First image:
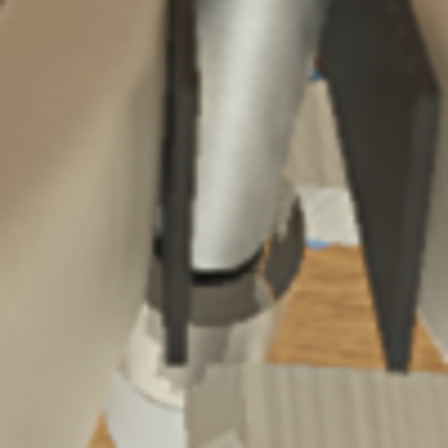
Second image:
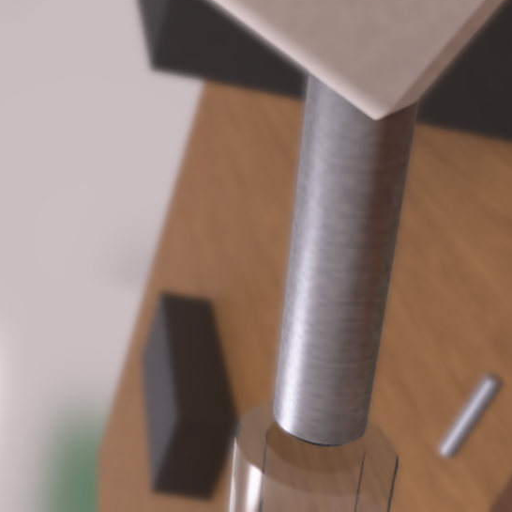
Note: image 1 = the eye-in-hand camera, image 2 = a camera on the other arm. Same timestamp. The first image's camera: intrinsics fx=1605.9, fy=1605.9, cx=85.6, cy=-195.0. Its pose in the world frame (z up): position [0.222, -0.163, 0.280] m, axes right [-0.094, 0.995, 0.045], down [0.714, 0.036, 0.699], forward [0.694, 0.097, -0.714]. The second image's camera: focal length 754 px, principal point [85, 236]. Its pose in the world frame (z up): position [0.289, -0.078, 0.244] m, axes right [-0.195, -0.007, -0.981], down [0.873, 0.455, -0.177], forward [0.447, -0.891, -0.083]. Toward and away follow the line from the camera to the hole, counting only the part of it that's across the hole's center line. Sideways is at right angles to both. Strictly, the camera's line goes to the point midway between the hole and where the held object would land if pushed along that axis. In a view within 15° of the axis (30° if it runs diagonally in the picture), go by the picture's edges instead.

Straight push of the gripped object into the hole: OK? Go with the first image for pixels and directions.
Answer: Yes. It's lined up and straight, so slide it straight in.
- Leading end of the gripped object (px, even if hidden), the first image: [210, 217]
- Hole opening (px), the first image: [207, 227]
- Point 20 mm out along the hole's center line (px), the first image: [223, 132]
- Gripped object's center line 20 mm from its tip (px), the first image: [229, 119]
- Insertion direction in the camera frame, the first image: [0.00, 0.56, 0.83]
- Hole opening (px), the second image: [314, 442]
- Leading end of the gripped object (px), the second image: [318, 425]
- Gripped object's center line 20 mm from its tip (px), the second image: [341, 247]
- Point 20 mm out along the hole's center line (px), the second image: [337, 268]
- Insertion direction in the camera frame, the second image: [0.00, 0.93, 0.36]
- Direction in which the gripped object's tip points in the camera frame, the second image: [0.00, 0.93, 0.36]
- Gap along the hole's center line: 2 mm
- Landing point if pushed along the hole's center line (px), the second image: [315, 443]
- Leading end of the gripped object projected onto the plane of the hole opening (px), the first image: [209, 227]

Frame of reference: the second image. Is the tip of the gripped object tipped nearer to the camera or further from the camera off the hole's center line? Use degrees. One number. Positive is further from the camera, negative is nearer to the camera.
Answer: 0
